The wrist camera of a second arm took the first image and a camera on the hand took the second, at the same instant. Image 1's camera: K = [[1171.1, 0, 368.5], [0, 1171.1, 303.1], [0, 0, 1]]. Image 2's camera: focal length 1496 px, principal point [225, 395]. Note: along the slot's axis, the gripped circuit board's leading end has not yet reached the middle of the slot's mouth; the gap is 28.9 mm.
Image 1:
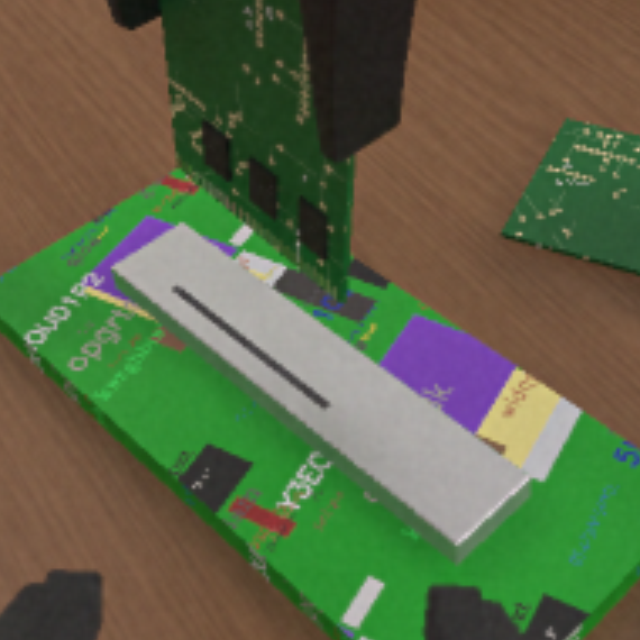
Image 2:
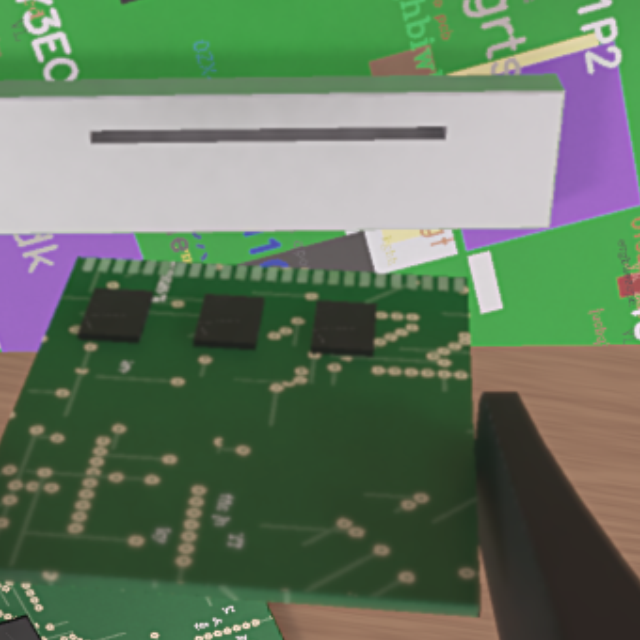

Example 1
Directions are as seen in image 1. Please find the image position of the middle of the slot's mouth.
[247, 344]
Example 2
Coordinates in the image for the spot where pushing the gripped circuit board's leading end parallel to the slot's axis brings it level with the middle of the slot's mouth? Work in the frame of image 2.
[265, 180]
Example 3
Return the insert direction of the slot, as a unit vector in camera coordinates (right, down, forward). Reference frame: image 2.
[0.00, -0.53, 0.85]
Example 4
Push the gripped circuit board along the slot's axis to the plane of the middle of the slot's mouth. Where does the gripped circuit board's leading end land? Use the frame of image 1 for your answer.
[272, 327]
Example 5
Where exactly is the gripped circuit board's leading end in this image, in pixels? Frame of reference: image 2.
[270, 271]
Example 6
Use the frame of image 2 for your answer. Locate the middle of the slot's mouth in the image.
[268, 135]
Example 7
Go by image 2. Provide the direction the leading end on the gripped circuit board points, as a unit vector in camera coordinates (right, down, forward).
[0.11, -0.55, 0.83]
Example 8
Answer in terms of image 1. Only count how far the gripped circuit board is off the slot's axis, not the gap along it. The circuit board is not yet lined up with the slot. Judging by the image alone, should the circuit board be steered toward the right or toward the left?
Toward the left
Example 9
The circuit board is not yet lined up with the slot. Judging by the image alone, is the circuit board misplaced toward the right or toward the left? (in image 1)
Toward the right
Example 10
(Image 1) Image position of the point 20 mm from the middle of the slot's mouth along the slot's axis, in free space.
[235, 279]
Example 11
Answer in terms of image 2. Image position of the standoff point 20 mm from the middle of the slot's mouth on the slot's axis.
[271, 193]
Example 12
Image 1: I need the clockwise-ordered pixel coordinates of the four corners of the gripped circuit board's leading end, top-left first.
[178, 168], [184, 165], [345, 299], [339, 303]
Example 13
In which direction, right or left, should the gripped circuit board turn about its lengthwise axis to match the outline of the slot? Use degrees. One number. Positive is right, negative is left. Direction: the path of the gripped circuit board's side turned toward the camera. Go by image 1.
1
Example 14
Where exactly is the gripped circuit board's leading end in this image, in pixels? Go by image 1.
[258, 231]
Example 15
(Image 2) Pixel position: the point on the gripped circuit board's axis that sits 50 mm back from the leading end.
[226, 502]
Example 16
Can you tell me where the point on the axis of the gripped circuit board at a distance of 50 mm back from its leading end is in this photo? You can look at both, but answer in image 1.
[252, 29]
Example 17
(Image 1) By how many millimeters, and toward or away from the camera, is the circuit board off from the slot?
3.7 mm away from the camera.
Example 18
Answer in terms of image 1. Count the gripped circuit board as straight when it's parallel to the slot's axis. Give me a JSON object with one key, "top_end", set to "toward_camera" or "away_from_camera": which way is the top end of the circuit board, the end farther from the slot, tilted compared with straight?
{"top_end": "toward_camera"}
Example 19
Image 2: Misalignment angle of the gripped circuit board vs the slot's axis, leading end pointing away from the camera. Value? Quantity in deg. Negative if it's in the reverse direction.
-1
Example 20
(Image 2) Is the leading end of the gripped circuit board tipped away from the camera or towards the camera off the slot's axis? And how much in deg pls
Towards, 1°
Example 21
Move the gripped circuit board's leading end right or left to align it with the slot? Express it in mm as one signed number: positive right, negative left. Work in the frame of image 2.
0.8
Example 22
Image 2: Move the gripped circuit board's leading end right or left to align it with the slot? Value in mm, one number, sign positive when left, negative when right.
-0.8
